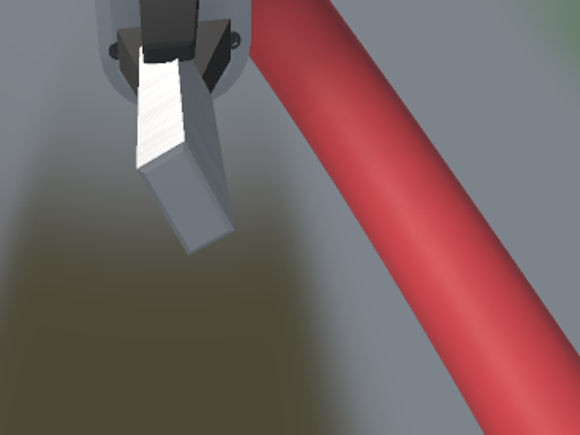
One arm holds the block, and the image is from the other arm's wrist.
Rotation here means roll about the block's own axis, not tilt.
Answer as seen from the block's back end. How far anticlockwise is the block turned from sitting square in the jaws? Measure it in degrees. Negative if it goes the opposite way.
-26

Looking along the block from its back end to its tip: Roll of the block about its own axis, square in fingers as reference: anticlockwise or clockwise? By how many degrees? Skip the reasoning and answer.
clockwise, 26°
